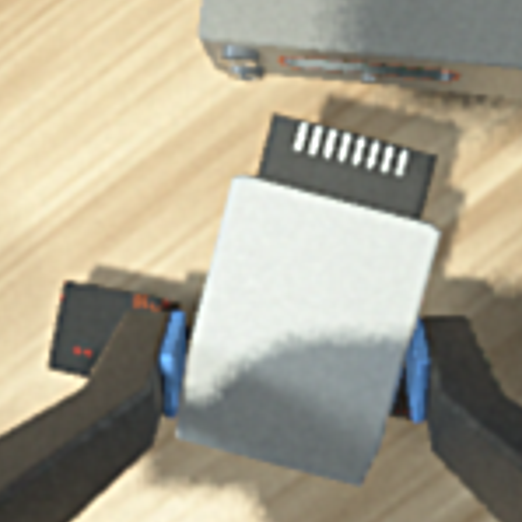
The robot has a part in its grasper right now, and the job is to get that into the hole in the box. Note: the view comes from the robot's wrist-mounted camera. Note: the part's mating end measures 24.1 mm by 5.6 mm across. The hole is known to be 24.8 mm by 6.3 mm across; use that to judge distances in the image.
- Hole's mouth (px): (369, 68)
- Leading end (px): (355, 133)
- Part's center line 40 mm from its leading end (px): (284, 401)
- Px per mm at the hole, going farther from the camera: 1.5
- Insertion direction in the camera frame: [0.10, -0.99, 0.07]
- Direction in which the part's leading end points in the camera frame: [0.25, -0.96, -0.09]
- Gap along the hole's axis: 10.1 mm
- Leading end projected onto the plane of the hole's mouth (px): (361, 64)
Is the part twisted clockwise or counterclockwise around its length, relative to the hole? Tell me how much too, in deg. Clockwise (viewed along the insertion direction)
Clockwise, 2°
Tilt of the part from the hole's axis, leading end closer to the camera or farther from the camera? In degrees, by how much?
Closer, 9°
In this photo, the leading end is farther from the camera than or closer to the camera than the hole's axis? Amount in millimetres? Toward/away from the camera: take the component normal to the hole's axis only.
Unclear from this view: probably between 5.0 mm closer and 5.0 mm farther. A closer look or another angle would help.
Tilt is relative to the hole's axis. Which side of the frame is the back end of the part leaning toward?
Left
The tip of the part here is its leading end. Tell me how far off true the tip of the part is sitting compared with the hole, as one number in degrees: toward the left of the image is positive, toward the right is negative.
-9°
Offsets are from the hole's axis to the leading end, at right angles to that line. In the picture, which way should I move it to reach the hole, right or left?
right
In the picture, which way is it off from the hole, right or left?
left
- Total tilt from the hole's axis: 13°
